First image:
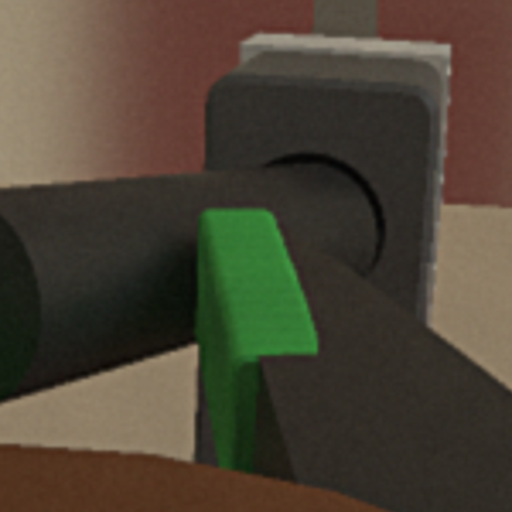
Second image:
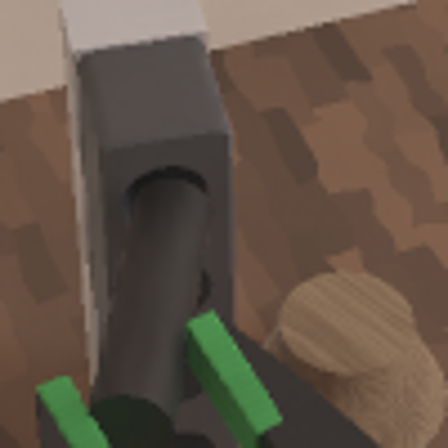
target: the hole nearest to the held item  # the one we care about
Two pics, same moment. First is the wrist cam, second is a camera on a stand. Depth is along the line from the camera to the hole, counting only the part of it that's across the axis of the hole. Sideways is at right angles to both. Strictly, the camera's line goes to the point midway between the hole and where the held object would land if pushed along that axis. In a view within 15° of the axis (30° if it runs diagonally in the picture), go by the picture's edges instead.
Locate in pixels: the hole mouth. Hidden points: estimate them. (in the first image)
(308, 228)

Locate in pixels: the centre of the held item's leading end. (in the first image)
(311, 234)

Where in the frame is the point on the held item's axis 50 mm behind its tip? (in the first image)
(141, 267)

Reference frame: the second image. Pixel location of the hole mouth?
(165, 198)

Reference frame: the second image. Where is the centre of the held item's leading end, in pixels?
(172, 209)

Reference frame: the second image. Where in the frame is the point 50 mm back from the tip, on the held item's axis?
(148, 331)

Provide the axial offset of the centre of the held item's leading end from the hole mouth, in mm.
4.9 mm

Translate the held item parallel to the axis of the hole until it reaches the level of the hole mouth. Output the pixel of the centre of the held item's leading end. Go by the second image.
(169, 197)

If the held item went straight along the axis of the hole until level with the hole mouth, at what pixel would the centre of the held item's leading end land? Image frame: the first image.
(314, 227)

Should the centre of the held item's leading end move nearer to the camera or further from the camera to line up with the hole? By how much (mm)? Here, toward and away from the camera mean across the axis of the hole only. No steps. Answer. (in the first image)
Further, 0.7 mm

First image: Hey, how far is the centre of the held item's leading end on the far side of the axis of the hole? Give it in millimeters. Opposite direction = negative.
-0.7

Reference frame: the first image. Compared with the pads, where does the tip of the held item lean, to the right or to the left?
Right

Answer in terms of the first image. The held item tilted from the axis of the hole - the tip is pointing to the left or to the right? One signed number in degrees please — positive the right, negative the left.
19

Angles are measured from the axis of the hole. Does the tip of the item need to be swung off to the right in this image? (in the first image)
No.
